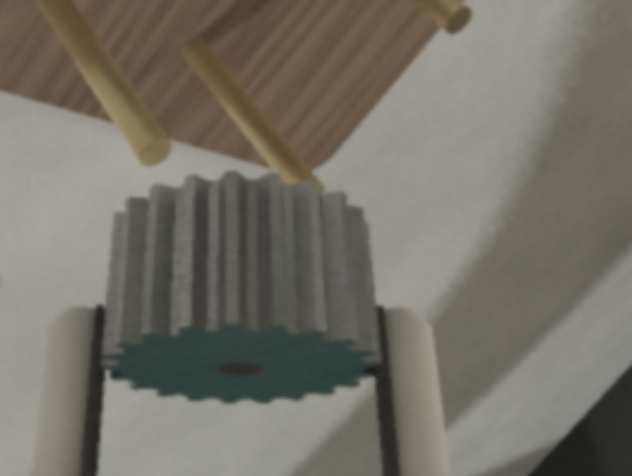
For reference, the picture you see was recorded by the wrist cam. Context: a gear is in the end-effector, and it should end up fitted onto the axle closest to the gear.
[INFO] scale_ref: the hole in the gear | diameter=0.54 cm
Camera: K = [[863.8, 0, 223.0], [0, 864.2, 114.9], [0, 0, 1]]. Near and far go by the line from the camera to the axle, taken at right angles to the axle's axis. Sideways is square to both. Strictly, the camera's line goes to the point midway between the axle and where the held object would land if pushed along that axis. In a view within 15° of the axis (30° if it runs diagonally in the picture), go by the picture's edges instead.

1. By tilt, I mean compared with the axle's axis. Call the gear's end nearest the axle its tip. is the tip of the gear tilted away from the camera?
no
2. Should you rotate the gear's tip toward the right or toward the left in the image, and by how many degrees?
Toward the left, 32°
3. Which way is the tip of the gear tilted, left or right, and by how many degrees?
Right, 32 degrees
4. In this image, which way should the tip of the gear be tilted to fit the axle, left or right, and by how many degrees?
Left, 32 degrees
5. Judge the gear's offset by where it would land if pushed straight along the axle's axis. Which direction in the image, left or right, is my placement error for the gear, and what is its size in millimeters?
Right, 3.2 mm
